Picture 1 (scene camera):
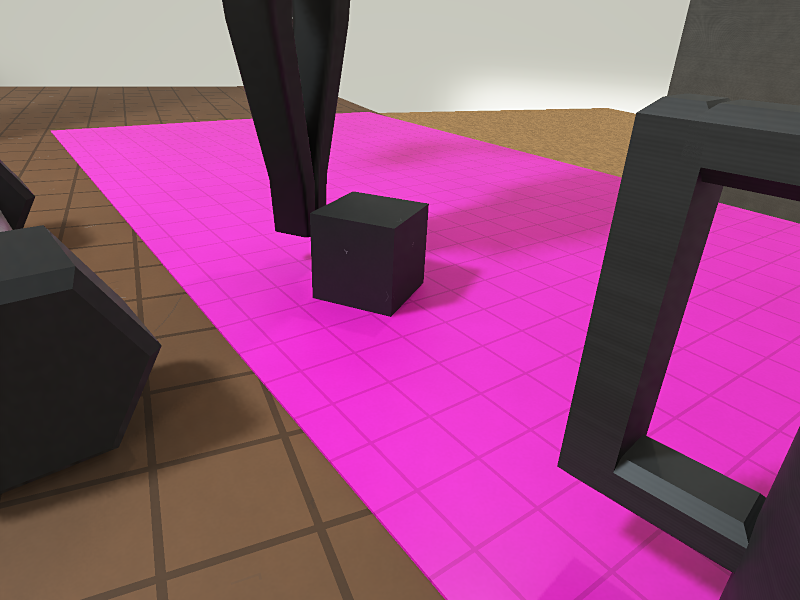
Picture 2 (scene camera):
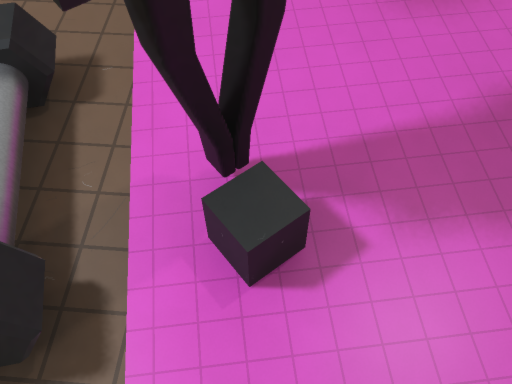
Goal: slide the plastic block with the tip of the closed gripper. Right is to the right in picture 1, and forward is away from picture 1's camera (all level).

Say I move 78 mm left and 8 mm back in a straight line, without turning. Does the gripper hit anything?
No
